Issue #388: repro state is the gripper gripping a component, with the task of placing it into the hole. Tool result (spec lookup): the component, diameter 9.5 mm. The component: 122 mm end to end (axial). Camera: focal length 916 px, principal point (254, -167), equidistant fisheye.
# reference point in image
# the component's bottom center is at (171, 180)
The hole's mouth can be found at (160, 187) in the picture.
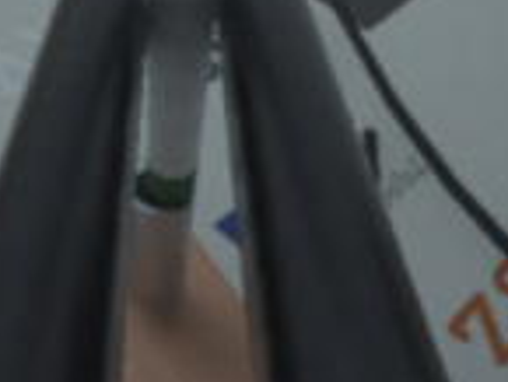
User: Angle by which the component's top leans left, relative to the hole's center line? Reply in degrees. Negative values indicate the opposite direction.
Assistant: 1
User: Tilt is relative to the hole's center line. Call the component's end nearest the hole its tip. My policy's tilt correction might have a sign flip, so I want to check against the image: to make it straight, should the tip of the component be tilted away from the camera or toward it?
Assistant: The tip should be tilted toward the camera.
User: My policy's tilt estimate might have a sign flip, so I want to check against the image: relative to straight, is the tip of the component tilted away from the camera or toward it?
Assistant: The tip is tilted away from the camera.
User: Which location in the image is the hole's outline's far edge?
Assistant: (162, 166)
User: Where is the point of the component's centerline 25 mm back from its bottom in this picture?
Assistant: (174, 122)
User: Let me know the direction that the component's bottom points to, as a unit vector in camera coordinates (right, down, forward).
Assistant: [-0.10, 0.70, 0.71]
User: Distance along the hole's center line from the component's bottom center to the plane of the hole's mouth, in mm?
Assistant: 1.2 mm
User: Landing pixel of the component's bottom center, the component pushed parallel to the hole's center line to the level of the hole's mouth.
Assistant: (171, 184)
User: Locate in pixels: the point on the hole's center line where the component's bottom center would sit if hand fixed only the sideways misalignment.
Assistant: (160, 183)
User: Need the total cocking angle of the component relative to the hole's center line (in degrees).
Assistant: 16
